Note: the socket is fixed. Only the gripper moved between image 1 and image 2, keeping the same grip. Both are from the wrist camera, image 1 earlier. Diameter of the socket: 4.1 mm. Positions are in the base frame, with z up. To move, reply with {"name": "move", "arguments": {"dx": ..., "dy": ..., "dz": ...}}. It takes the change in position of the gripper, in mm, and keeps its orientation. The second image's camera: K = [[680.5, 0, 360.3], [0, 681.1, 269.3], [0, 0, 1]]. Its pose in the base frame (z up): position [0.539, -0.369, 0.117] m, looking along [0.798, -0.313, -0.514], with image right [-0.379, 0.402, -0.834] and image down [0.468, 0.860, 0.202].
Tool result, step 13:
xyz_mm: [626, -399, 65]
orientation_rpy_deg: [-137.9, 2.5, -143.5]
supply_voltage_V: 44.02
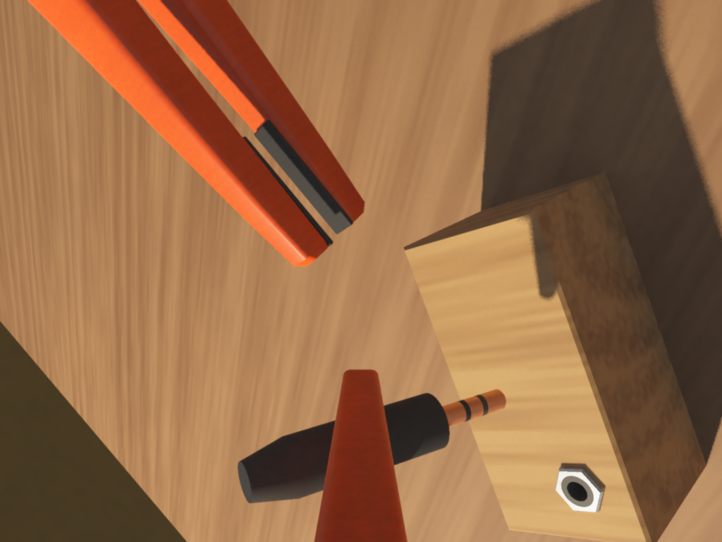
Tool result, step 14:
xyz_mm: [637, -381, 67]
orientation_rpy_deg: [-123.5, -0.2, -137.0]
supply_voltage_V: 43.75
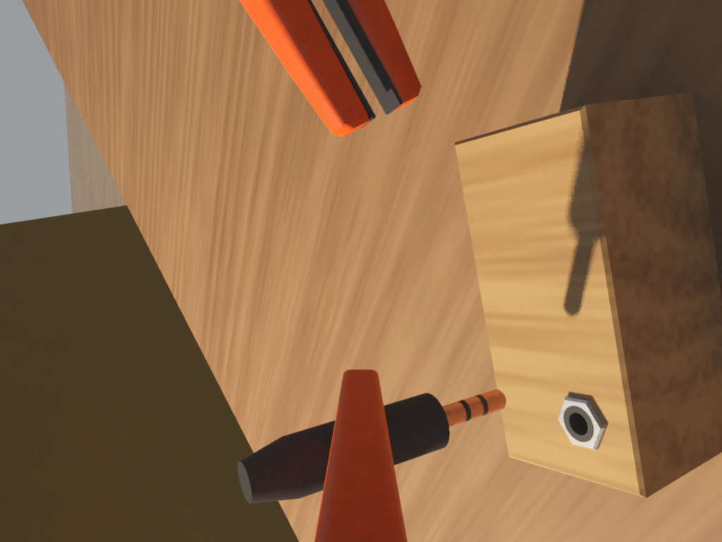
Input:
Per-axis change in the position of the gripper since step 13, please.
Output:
[11, 18, 2]
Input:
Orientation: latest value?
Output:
[-123.5, -0.2, -137.0]
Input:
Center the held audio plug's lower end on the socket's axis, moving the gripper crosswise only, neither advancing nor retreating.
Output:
{"name": "move", "arguments": {"dx": -2, "dy": 9, "dz": 0}}
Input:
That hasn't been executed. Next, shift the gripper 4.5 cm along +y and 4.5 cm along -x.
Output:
{"name": "move", "arguments": {"dx": -45, "dy": 45, "dz": 0}}
